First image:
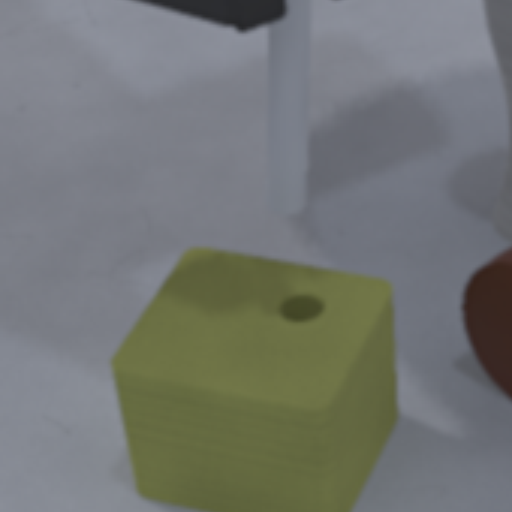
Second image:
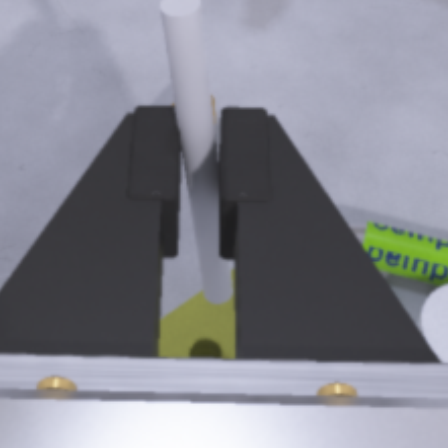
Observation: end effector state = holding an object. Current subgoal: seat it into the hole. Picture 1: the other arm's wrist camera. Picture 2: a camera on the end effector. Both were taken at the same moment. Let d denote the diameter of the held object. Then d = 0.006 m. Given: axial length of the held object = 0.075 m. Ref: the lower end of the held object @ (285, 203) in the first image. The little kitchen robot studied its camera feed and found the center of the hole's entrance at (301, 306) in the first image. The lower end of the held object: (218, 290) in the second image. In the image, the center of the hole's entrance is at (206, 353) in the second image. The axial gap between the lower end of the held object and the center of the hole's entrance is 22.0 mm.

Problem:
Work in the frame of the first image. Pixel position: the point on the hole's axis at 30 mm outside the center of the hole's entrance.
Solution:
(285, 146)

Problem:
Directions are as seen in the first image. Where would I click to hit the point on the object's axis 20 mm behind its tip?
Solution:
(288, 84)

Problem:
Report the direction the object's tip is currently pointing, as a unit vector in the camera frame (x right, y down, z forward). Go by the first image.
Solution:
[-0.03, 0.69, 0.72]

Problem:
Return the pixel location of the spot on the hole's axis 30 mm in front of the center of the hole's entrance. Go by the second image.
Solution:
(208, 279)

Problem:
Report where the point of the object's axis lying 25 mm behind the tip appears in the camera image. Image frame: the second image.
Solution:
(208, 215)

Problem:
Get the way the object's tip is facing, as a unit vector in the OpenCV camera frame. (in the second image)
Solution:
[0.10, 0.74, 0.66]

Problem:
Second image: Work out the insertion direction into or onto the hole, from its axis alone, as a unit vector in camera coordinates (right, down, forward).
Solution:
[0.00, 0.72, 0.69]

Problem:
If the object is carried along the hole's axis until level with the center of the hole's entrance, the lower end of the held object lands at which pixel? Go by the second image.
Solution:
(215, 343)

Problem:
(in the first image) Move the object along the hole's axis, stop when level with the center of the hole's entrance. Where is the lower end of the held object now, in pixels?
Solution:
(296, 318)

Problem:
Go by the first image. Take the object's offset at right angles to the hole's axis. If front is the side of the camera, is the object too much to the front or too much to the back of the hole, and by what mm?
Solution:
Too much to the front, 2.9 mm.

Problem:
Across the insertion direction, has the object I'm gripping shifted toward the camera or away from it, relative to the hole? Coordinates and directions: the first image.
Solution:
It has shifted toward the camera.

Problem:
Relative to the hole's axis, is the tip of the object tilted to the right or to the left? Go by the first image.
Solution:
left

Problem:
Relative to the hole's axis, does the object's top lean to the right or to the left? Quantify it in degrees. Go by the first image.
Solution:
right, 5.8°
